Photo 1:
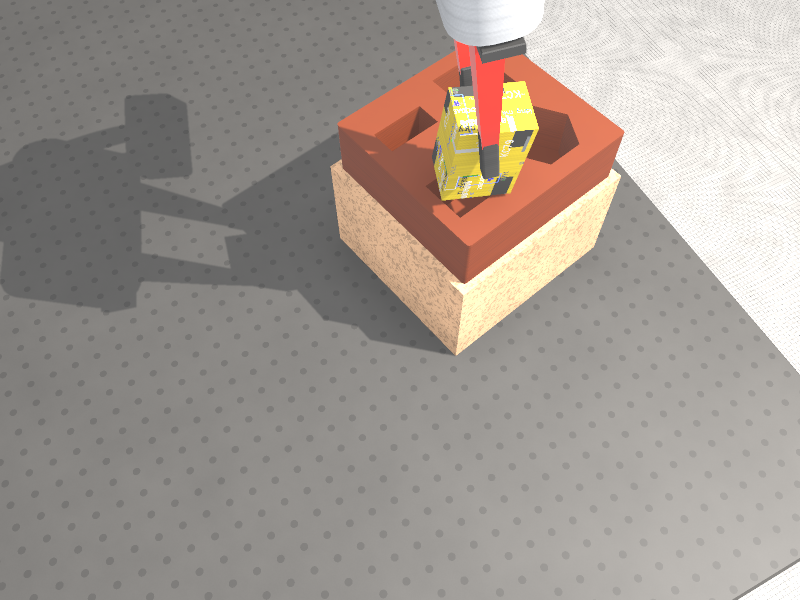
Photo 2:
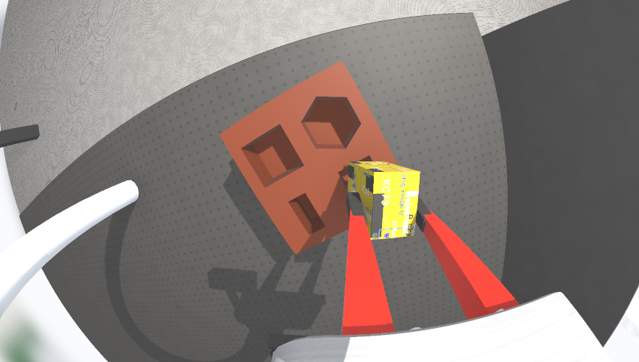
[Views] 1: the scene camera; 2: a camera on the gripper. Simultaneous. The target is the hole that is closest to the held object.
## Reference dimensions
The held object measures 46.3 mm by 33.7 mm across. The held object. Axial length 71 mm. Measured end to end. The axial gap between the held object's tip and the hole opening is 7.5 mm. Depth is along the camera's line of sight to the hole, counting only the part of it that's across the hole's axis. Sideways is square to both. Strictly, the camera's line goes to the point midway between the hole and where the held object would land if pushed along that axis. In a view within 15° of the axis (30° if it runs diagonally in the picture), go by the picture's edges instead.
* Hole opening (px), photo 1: [468, 183]
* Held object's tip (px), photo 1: [470, 175]
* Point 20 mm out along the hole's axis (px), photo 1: [471, 163]
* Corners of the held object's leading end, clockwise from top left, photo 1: [431, 157], [498, 150], [510, 193], [441, 200]
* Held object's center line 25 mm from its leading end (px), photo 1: [478, 153]
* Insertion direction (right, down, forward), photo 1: [0.01, 0.50, 0.87]
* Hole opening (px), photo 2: [364, 184]
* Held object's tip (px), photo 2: [365, 185]
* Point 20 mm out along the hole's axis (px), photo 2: [368, 190]
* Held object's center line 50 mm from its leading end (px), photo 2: [384, 198]
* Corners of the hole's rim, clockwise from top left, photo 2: [337, 172], [369, 155], [389, 196], [359, 212]
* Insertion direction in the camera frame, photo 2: [0.02, -0.25, 0.97]
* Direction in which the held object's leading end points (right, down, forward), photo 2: [-0.12, -0.17, 0.98]
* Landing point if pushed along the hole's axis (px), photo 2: [363, 183]
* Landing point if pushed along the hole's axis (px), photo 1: [469, 182]

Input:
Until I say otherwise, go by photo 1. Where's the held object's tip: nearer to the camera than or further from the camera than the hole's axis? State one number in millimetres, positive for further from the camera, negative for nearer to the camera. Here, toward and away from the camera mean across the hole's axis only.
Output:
1.0

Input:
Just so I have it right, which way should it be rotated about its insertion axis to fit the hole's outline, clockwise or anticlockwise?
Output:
Anticlockwise

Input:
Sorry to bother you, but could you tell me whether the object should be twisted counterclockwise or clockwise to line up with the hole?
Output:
Counterclockwise

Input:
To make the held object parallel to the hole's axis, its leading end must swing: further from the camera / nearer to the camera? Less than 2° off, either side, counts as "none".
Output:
Nearer

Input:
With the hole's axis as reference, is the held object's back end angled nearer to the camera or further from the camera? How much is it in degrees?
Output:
Nearer, 6°

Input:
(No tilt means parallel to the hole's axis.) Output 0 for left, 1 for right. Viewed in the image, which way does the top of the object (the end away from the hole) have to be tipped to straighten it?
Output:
0

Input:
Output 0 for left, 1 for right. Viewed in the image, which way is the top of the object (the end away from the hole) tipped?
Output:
1

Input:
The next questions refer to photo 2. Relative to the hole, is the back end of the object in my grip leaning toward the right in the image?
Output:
Yes

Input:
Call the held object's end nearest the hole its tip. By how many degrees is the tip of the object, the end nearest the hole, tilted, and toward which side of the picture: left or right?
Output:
9° to the left
